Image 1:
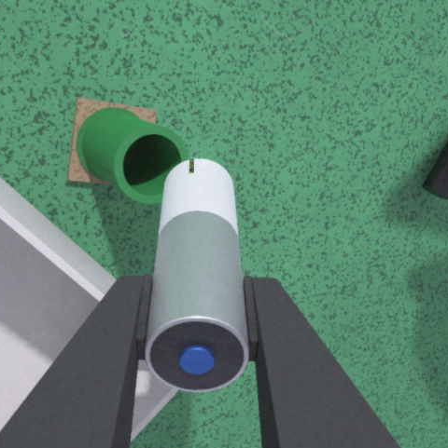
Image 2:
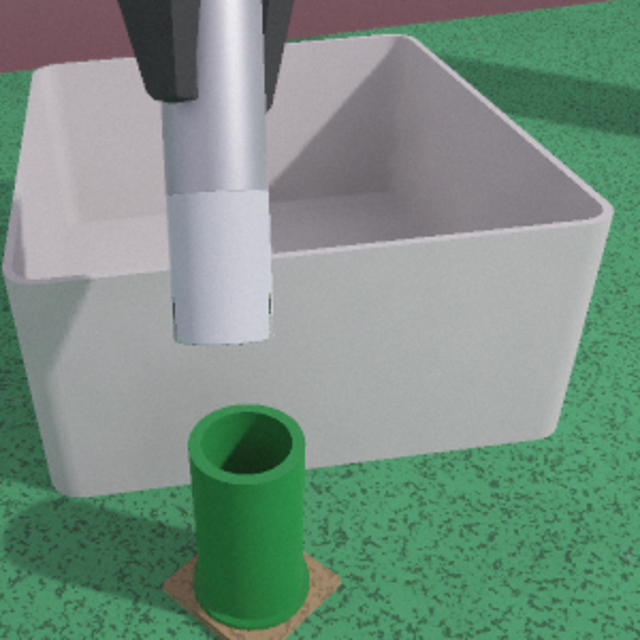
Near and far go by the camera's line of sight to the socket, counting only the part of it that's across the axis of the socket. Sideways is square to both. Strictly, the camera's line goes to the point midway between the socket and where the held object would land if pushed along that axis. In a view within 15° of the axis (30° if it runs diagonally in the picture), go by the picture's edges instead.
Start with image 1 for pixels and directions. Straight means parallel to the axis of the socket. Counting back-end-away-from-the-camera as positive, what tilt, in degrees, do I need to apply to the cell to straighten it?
13 degrees

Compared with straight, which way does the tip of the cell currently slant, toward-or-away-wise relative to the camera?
Away from the camera

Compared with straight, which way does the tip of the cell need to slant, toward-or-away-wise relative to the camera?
Toward the camera

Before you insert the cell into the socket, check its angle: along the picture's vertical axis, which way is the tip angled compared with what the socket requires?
Up

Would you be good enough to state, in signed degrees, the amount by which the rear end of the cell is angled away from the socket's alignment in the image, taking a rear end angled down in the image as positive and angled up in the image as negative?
+25°

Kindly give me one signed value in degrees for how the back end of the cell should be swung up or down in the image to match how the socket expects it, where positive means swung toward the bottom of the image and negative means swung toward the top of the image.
-25°

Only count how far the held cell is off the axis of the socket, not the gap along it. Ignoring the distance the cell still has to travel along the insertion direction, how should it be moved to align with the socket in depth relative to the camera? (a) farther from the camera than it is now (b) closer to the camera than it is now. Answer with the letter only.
b

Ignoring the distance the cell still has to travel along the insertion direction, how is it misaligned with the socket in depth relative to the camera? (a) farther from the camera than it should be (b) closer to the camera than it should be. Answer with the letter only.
a

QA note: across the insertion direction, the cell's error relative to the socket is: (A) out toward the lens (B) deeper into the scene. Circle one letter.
B
